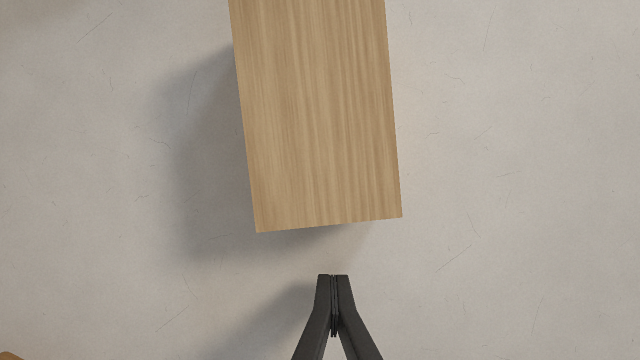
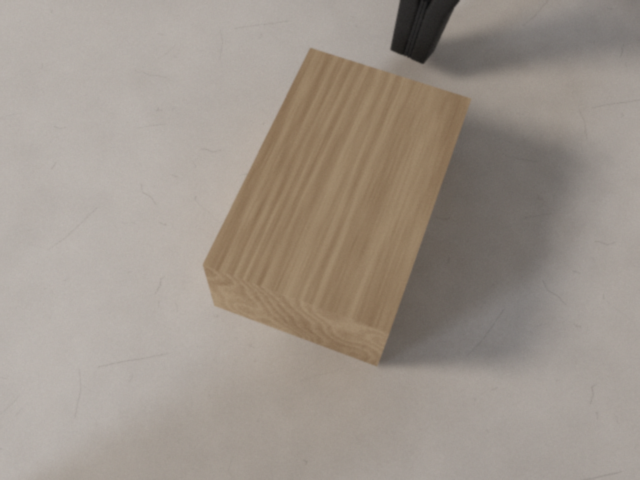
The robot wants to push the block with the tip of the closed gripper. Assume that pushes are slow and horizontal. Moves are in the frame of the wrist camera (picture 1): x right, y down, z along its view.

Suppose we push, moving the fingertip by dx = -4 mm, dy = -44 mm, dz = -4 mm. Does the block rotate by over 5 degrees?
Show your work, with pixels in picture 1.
The push goes from (332, 285) to (324, 196).
In picture 1, it goes mostly up.
The center of mass is at (317, 117).
The push's line passes through the center of mass.
Pushing up, through the center of mass, slides it with almost no turn.
Answer: No

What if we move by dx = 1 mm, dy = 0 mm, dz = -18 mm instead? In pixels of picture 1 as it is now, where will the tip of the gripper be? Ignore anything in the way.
(336, 298)

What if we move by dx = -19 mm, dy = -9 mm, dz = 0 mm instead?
(293, 266)
